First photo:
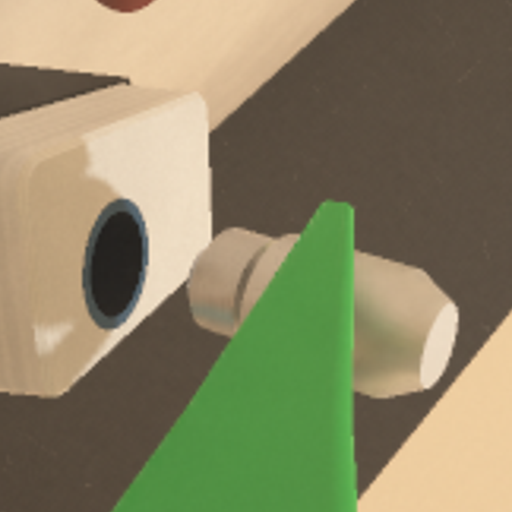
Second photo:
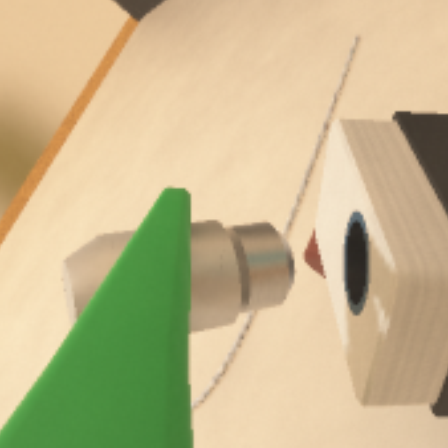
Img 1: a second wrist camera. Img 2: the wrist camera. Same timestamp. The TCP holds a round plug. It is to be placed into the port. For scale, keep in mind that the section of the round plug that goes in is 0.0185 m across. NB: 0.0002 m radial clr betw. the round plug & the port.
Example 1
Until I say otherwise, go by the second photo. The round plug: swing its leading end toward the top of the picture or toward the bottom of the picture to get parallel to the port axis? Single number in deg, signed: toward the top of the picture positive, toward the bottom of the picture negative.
-9
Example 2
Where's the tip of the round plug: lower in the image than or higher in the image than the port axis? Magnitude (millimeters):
0.1 mm higher
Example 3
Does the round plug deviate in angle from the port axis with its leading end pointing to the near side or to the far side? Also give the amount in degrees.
16° to the far side
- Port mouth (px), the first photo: x=118, y=264
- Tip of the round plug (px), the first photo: x=212, y=274
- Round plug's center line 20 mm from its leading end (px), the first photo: x=311, y=305
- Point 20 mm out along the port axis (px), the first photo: x=231, y=276
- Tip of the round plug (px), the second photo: x=281, y=262
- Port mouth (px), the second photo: x=355, y=262
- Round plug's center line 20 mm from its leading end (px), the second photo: x=193, y=277
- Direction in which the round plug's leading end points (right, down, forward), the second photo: [0.88, -0.14, 0.45]
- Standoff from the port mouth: 16.6 mm
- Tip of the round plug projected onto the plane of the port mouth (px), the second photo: x=355, y=262
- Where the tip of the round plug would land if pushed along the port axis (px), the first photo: x=118, y=264
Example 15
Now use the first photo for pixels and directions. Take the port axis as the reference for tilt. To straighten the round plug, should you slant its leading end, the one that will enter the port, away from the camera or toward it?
toward
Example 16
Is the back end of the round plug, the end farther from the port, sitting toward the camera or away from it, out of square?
Toward the camera
